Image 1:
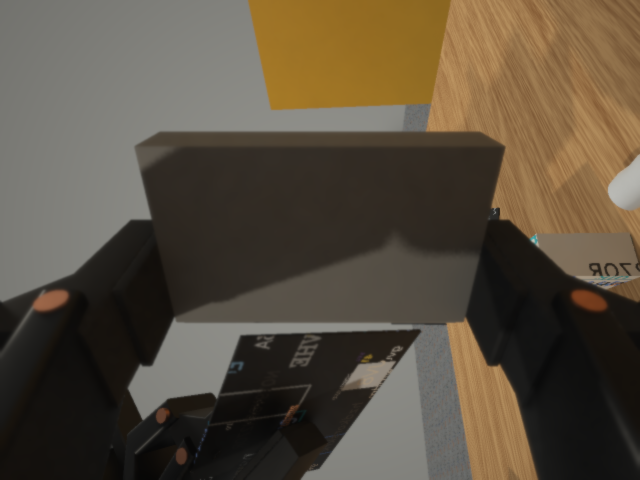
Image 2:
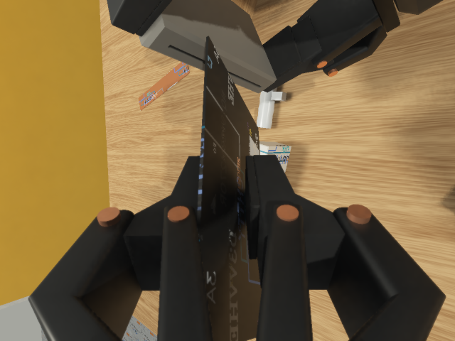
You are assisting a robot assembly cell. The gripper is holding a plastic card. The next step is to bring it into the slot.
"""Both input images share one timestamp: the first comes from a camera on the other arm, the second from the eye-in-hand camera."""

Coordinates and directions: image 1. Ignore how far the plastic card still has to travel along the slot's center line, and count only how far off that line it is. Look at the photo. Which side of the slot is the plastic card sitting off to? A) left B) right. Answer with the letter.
B

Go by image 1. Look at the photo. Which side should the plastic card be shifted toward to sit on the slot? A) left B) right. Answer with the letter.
A

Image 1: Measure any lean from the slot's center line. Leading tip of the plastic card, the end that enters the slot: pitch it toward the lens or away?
Away

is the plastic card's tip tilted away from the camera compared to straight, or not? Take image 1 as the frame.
no

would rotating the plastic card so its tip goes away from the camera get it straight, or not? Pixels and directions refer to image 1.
yes

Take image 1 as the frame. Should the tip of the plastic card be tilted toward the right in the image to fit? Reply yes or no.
no
